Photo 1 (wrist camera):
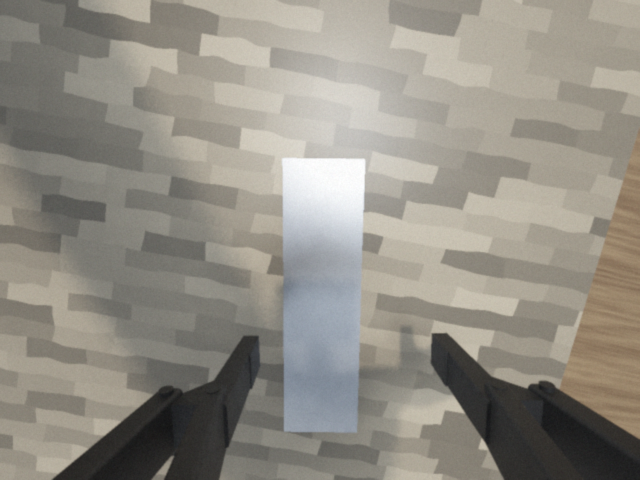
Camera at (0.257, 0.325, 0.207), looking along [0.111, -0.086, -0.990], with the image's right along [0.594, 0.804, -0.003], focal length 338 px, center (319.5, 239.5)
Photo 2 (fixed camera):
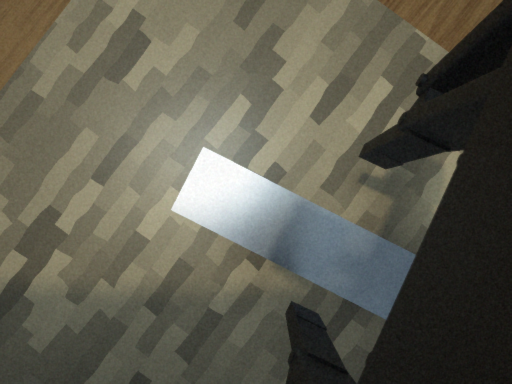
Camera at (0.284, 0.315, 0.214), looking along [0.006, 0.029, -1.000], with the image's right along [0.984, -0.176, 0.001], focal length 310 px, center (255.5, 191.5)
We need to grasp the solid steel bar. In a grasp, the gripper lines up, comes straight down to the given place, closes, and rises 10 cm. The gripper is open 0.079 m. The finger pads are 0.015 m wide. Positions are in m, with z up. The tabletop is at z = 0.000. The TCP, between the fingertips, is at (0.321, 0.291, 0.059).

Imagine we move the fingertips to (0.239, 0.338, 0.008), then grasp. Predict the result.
It swings in the fingers, since they grip too far from its center of mass.
